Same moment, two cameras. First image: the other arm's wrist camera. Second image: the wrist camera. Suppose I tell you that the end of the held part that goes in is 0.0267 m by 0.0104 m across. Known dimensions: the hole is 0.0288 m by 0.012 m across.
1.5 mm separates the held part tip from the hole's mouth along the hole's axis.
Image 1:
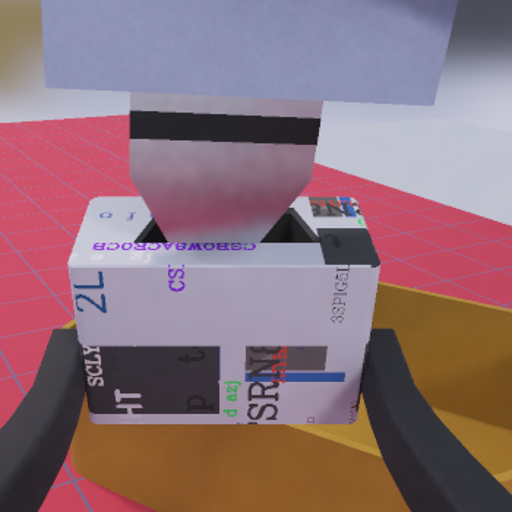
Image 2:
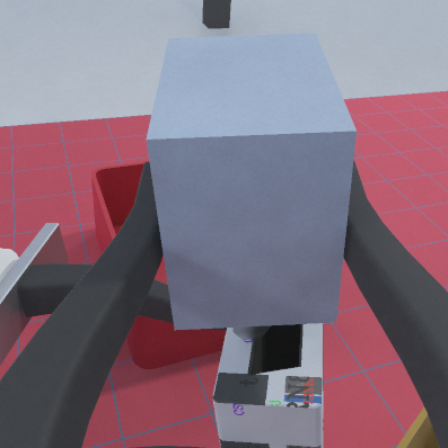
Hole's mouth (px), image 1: (227, 224)
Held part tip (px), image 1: (211, 235)
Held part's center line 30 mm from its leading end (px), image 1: (227, 30)
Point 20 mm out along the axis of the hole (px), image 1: (228, 104)
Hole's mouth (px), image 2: (278, 331)
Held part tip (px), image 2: (252, 319)
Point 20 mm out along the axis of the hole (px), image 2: (274, 274)
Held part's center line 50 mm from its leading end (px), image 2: (248, 170)
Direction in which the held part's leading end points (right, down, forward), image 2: [0.02, 0.82, 0.57]
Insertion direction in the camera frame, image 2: [0.08, 0.87, 0.49]
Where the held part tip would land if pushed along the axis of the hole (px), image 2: (252, 323)
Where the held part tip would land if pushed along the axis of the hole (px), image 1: (211, 244)
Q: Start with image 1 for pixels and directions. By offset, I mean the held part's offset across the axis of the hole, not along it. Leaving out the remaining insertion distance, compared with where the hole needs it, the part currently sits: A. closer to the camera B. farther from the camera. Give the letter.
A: A
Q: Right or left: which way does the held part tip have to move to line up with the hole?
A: Right
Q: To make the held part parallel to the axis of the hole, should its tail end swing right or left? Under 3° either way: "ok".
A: Left
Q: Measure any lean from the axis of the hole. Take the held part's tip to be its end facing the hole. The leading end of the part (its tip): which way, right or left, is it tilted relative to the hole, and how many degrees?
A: Left, 5°
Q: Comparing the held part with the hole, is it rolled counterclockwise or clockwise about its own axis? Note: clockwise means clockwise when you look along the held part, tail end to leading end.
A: Counterclockwise
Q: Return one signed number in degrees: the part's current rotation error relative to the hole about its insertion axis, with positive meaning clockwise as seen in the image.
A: -9
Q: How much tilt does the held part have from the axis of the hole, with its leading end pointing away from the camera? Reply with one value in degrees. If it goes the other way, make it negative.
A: -4
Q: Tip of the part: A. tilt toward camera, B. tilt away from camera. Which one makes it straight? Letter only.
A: B
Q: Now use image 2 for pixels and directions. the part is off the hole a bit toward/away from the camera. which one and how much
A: away, 3.8 mm
